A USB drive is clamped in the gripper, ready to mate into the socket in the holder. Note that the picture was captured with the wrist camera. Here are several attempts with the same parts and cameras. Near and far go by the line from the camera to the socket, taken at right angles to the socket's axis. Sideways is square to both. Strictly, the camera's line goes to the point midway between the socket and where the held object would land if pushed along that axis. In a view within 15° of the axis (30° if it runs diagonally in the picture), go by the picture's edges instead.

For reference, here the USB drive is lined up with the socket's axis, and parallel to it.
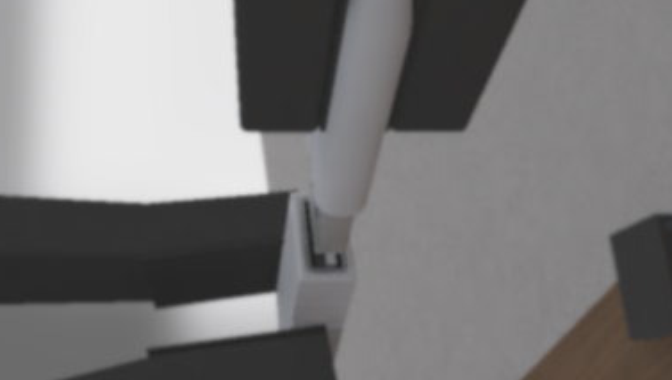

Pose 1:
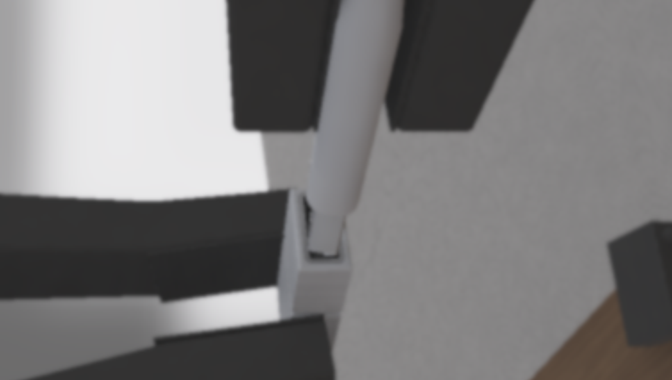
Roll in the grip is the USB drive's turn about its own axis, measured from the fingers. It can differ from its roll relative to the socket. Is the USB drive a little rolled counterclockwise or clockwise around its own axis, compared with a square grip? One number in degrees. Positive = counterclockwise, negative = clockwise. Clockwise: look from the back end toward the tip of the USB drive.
-12

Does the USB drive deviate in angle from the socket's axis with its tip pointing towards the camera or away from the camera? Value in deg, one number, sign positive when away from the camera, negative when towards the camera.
1

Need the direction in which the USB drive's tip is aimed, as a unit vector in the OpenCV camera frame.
[0.00, 0.65, 0.76]

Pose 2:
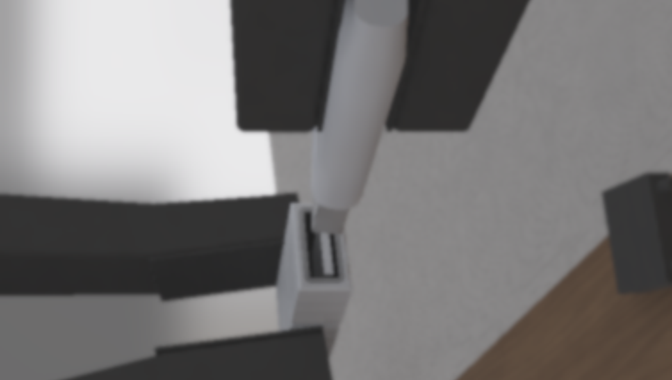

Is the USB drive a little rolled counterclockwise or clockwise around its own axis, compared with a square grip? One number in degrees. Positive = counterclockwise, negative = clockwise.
-6

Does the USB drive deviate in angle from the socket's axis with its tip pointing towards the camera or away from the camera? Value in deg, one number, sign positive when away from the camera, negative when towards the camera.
5

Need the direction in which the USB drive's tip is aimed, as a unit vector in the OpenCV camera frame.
[0.02, 0.52, 0.85]

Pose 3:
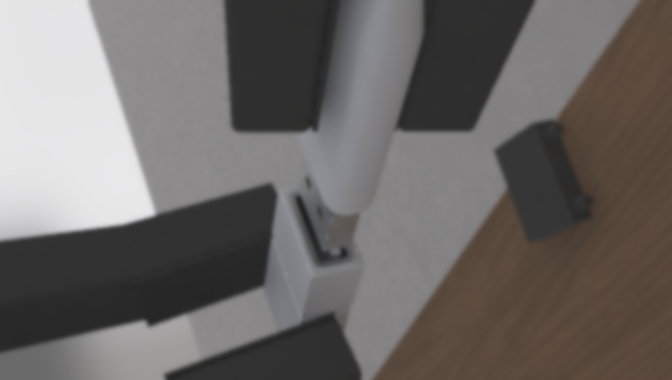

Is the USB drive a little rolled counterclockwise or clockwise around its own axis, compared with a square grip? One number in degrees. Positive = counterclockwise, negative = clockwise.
13

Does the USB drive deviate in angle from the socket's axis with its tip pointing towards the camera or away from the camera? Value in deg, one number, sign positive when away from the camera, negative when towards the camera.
0

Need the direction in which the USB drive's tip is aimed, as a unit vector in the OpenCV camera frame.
[-0.01, 0.62, 0.78]

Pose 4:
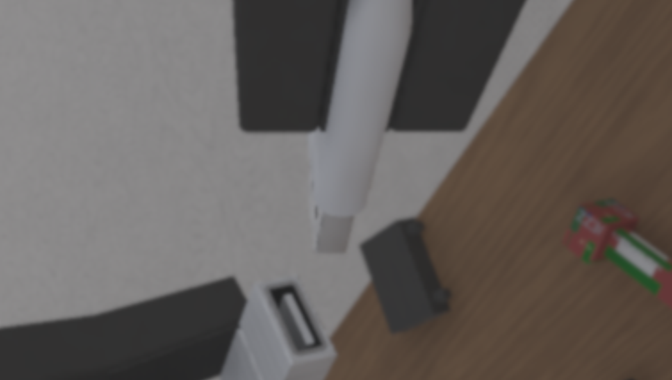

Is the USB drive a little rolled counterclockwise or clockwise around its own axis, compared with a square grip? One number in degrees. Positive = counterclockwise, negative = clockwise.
0

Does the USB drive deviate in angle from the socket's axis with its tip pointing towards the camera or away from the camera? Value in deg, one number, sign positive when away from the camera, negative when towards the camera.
8

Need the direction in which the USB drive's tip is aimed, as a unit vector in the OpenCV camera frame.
[0.00, 0.65, 0.76]

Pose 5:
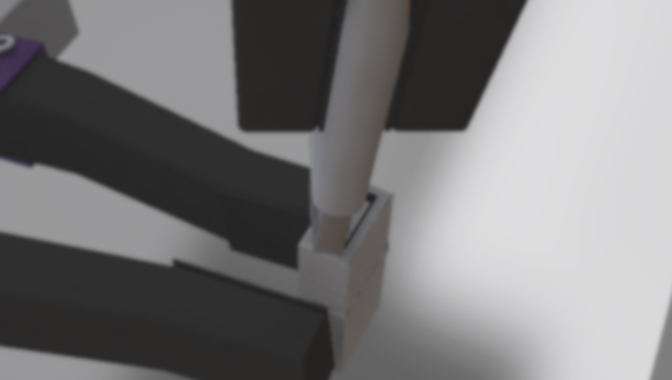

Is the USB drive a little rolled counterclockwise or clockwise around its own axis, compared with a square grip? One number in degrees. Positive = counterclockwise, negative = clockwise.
-3

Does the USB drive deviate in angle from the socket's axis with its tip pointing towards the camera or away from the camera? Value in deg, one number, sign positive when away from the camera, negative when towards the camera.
2

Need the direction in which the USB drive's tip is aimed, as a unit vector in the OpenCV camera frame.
[0.00, 0.65, 0.76]

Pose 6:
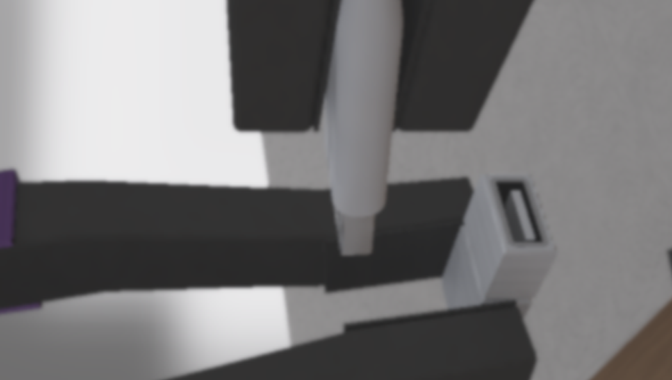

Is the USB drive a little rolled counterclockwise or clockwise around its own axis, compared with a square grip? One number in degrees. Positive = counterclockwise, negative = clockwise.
0

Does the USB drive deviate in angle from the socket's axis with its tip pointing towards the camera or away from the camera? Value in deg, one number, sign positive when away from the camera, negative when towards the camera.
4

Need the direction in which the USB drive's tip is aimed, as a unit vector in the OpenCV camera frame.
[0.10, 0.66, 0.75]

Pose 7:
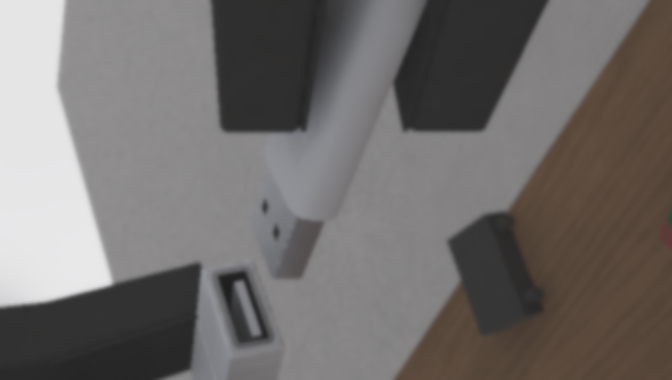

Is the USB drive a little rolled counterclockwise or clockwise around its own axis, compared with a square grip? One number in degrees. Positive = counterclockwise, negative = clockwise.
13

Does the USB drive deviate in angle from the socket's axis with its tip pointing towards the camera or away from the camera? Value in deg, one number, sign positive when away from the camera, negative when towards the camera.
-14

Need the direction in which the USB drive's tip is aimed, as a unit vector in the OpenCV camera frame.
[-0.23, 0.81, 0.53]
